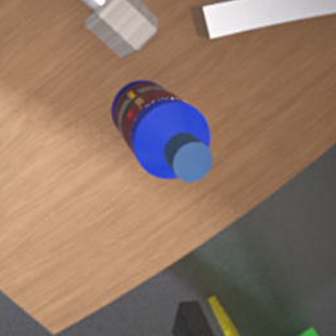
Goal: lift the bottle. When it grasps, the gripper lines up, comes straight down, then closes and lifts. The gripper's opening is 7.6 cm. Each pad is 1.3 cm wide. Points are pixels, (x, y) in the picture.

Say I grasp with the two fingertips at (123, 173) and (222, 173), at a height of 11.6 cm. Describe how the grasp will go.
It slips out as the fingers close.
